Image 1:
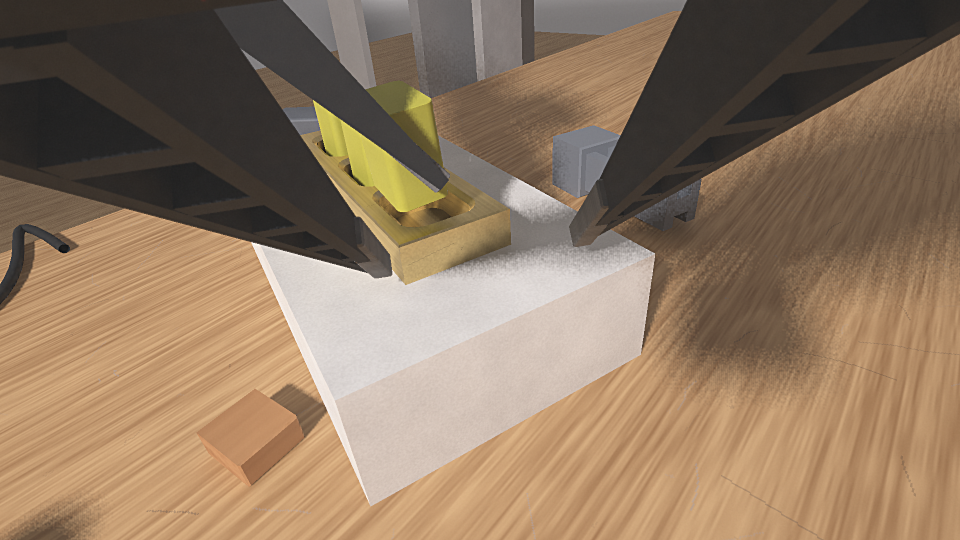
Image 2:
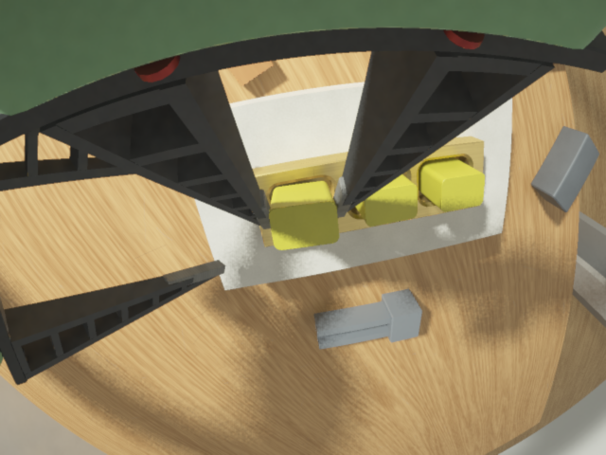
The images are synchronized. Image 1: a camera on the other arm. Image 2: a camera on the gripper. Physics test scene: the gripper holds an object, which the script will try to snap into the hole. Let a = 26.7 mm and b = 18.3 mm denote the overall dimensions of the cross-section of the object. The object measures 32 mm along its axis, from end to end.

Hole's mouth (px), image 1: (422, 199)
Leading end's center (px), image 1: (410, 188)
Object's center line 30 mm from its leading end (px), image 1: (390, 102)
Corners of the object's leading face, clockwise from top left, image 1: (371, 182), (418, 166), (451, 195), (400, 214)
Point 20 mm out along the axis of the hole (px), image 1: (414, 144)
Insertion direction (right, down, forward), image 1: [0.07, 0.83, 0.55]
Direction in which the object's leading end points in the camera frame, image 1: [0.11, 0.77, 0.62]
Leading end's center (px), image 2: (302, 201)
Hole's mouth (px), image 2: (303, 204)
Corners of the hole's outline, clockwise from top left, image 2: (267, 188), (333, 176), (338, 220), (276, 232)
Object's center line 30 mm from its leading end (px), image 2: (304, 224)
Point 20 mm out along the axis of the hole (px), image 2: (308, 221)
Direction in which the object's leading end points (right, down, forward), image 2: [-0.03, -0.38, 0.92]
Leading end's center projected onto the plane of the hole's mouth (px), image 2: (301, 197)
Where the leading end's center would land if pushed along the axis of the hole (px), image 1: (412, 203)
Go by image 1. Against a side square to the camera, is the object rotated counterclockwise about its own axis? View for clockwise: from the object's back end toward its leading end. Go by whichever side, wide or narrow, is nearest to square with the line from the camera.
Yes
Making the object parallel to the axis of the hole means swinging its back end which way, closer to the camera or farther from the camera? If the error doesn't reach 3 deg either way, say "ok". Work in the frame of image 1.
Farther
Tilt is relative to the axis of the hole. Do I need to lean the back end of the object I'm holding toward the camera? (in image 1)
No.
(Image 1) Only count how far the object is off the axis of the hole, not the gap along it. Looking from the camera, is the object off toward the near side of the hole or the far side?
Near side
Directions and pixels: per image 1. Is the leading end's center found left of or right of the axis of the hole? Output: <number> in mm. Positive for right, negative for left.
-3.6
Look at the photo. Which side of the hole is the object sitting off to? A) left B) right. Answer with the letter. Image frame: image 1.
A
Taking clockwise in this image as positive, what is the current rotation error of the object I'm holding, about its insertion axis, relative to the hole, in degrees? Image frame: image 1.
+1.7°
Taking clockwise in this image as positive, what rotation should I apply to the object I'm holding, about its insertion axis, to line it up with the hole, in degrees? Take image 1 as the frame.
-1.7°
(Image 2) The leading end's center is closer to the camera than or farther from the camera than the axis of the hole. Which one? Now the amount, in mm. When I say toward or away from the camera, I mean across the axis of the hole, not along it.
Closer, 4.2 mm
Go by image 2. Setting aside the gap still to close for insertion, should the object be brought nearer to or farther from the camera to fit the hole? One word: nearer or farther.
farther
